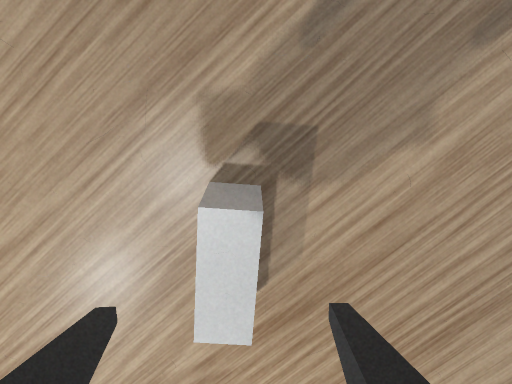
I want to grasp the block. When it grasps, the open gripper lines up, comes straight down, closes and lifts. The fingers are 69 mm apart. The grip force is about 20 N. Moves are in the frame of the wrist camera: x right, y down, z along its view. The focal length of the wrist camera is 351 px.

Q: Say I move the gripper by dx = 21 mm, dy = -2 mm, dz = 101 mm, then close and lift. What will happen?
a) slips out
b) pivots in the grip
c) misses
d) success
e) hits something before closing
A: e

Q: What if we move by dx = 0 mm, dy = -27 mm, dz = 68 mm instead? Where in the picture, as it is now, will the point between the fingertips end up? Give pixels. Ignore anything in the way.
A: (235, 215)

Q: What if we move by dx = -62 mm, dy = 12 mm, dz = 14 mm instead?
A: (56, 333)
